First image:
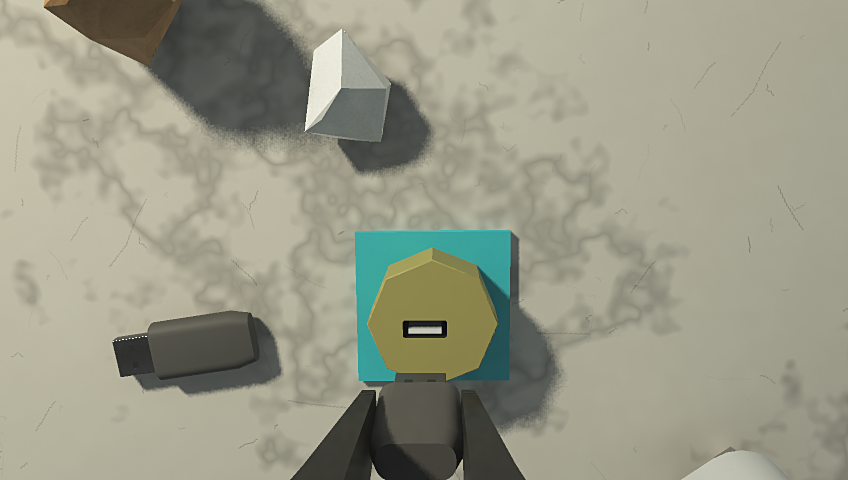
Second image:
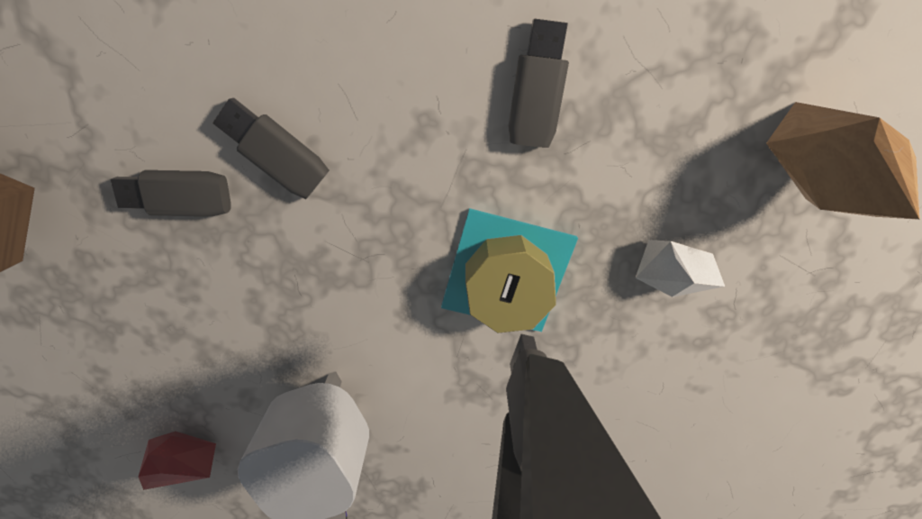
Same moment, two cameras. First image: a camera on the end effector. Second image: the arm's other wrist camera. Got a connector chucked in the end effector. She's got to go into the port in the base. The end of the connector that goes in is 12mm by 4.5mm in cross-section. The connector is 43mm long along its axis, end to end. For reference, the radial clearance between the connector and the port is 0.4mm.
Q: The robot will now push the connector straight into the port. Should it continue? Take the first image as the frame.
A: Yes. It's lined up and straight, so push it straight in.
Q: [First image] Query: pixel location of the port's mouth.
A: (424, 329)
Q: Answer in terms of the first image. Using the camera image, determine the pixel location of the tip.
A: (420, 381)
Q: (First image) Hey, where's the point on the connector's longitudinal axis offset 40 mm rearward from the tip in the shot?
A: (416, 455)
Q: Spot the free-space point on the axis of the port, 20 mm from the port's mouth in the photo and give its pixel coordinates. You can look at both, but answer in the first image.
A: (423, 350)
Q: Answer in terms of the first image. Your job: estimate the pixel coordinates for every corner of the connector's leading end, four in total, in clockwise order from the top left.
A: (395, 372), (446, 372), (446, 390), (395, 390)
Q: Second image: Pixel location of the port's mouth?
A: (509, 288)
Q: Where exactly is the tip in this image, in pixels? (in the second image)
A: (521, 350)
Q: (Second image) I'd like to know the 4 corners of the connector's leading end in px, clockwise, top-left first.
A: (520, 333), (534, 336), (522, 367), (509, 364)
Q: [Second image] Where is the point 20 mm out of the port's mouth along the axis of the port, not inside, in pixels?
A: (514, 313)
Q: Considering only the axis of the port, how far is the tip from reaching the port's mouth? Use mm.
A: 43.4 mm
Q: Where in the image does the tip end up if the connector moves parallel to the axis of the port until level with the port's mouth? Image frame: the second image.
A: (509, 288)
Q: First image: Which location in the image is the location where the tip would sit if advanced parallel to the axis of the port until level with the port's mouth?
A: (424, 329)
